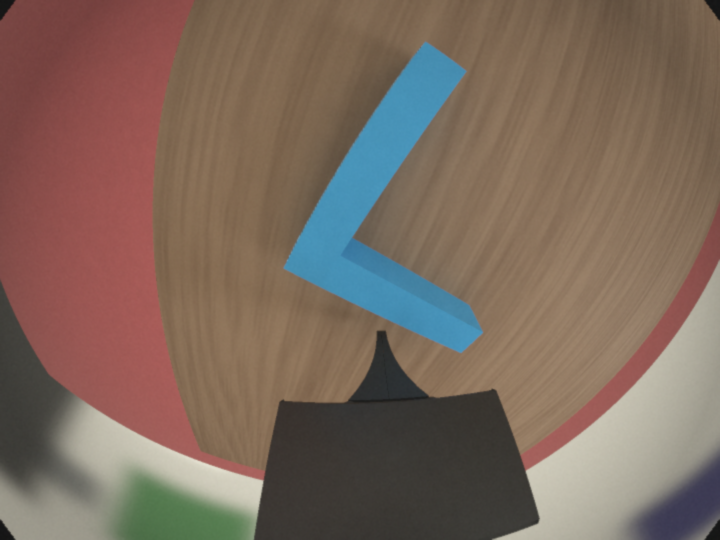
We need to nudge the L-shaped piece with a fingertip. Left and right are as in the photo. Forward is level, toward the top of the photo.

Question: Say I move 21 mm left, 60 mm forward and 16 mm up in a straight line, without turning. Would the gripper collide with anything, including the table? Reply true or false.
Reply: true
